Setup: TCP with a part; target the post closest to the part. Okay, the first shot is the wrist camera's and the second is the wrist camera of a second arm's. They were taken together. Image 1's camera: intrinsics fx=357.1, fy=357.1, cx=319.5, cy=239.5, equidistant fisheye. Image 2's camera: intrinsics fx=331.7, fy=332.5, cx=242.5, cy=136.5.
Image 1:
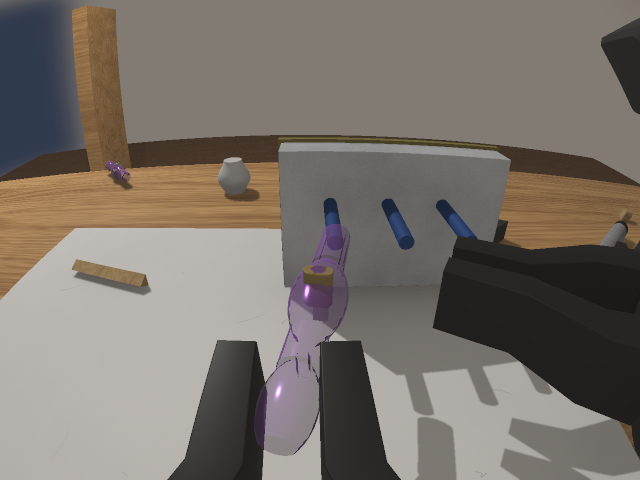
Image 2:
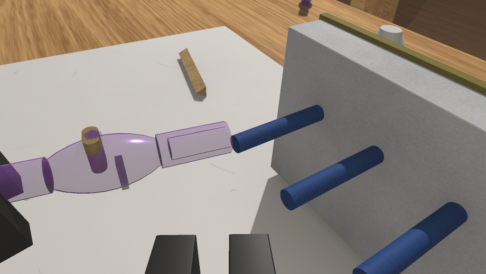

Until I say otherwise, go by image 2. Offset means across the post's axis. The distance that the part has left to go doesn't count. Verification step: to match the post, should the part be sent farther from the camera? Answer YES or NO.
YES
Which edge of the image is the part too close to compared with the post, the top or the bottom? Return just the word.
top
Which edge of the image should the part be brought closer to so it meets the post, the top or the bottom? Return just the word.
bottom
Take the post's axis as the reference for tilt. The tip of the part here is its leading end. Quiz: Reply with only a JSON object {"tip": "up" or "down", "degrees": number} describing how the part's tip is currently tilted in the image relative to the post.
{"tip": "down", "degrees": 8}
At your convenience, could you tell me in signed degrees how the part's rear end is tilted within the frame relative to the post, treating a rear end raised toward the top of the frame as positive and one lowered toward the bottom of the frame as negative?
+8°
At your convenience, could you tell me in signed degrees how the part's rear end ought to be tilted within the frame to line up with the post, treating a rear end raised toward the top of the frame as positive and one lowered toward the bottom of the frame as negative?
-8°
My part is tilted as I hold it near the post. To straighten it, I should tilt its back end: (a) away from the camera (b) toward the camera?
b
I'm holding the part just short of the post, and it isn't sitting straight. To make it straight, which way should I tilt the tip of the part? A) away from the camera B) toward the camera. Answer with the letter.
A
